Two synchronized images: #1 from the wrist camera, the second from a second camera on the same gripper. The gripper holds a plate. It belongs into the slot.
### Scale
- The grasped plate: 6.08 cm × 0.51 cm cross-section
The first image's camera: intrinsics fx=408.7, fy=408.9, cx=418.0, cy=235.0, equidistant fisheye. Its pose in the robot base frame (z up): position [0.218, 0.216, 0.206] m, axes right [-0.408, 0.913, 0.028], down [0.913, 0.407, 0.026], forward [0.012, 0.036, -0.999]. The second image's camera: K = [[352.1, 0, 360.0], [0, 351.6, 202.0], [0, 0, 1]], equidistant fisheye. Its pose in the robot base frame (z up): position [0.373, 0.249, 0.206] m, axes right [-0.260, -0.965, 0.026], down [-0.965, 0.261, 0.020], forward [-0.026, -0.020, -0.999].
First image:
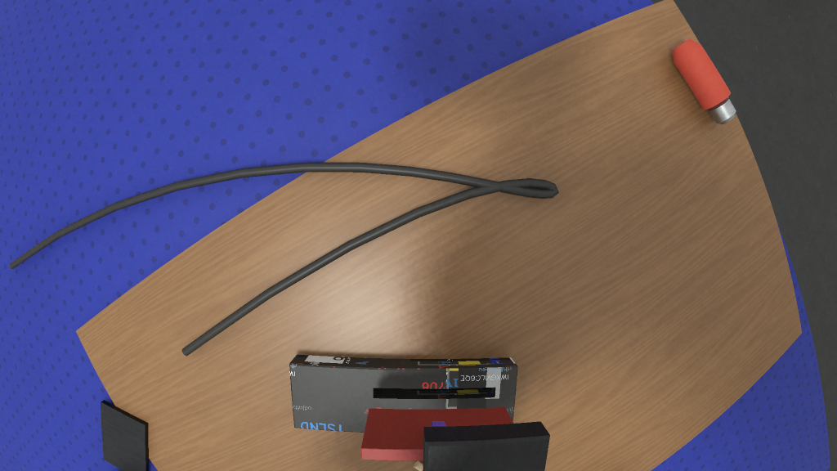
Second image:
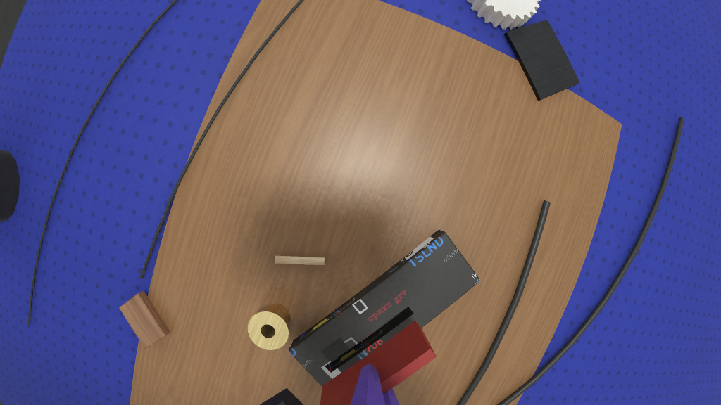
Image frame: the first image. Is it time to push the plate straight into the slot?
Yes. It's lined up and straight, so guide it straight in.
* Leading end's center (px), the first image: [437, 414]
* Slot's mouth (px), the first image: [434, 393]
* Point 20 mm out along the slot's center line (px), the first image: [437, 411]
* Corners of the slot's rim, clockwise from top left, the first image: [373, 387], [495, 387], [495, 397], [373, 398]
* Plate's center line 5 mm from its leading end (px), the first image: [438, 419]
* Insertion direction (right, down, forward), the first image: [-0.03, -0.03, 1.00]
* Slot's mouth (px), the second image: [368, 341]
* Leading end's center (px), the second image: [370, 358]
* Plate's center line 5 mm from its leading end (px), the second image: [371, 362]
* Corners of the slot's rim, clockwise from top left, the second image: [324, 366], [408, 306], [413, 313], [330, 372]
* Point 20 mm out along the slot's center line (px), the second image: [370, 356]
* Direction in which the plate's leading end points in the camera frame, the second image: [-0.03, -0.02, 1.00]
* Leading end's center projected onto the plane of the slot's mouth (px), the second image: [368, 340]
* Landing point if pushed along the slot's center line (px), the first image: [434, 394]
